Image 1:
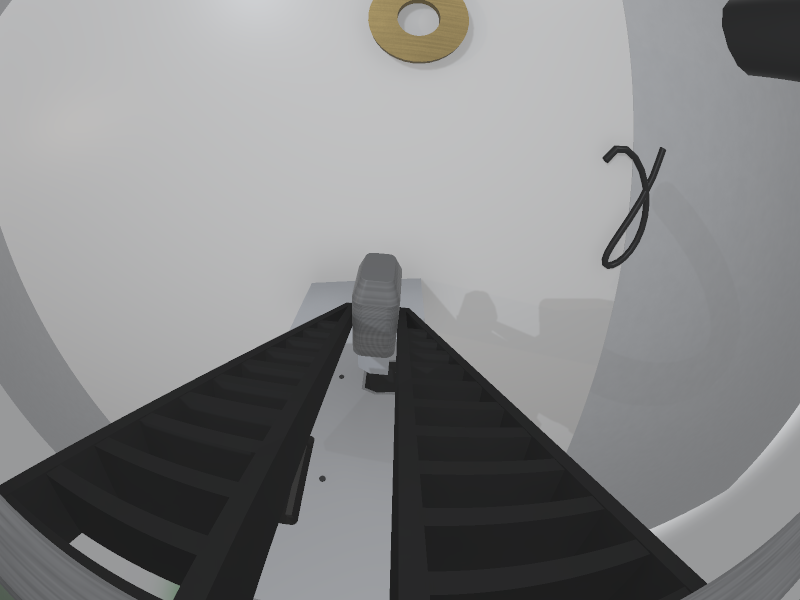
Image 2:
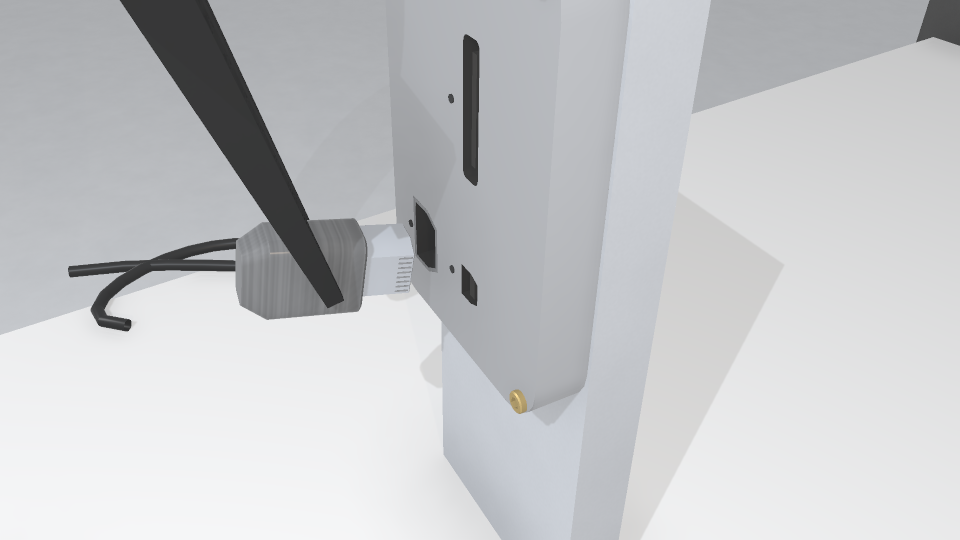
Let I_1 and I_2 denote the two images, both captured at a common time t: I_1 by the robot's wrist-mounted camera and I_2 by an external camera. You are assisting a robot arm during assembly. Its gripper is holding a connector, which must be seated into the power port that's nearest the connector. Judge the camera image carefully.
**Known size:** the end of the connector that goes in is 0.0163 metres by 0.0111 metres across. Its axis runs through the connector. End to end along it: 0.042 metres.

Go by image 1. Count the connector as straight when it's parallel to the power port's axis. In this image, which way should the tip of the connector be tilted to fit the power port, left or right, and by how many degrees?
Right, 6 degrees
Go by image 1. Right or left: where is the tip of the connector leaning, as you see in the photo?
left
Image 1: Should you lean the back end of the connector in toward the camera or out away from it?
away
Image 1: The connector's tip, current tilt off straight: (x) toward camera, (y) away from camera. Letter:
y
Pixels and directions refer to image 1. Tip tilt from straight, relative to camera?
10° away from the camera.
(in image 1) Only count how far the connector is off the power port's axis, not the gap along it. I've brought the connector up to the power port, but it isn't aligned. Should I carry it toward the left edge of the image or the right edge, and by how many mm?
The right edge, 1.4 mm
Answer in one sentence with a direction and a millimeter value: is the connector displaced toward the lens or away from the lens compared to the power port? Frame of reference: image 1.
It is displaced 4.2 mm away from the lens.
